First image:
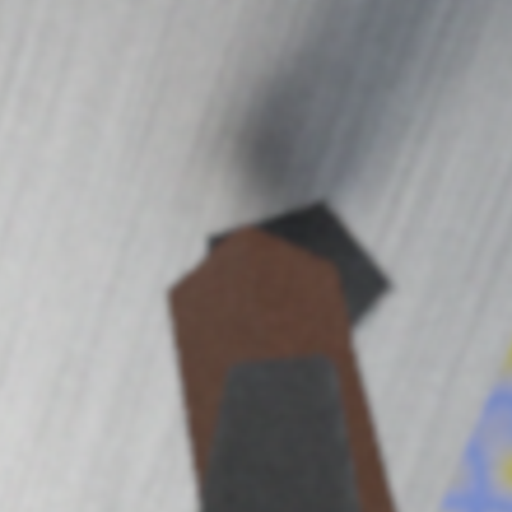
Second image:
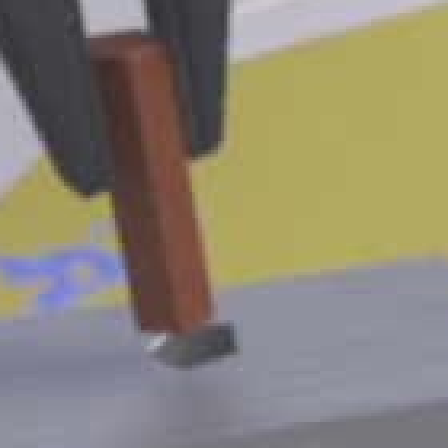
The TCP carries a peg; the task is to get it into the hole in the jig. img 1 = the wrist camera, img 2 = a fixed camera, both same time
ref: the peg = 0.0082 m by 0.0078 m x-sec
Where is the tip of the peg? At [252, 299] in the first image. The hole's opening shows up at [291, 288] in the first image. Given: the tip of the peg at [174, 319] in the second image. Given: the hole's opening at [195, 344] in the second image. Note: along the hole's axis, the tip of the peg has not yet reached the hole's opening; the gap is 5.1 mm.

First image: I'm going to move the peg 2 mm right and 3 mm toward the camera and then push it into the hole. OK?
Not yet. That move goes the wrong way. Tilt the peg's back end 3 degrees left, pivoting on its tip. Roll it 24 degrees clockwise, as seen from its back end. Move the peg 2 mm right and 3 mm away from the camera. Then guide it straight in.
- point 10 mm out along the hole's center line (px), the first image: [305, 395]
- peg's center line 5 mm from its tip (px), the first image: [263, 355]
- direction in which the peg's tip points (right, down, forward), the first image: [-0.11, -0.56, 0.82]
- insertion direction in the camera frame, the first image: [-0.06, -0.55, 0.83]
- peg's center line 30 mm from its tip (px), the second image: [122, 54]
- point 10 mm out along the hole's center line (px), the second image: [180, 263]
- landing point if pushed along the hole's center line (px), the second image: [182, 360]
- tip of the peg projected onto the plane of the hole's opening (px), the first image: [246, 247]
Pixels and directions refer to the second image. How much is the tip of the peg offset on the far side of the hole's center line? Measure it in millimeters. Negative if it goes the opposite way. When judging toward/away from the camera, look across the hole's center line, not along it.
-3
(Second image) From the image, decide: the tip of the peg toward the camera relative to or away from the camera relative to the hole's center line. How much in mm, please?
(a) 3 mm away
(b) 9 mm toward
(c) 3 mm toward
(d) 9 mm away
c
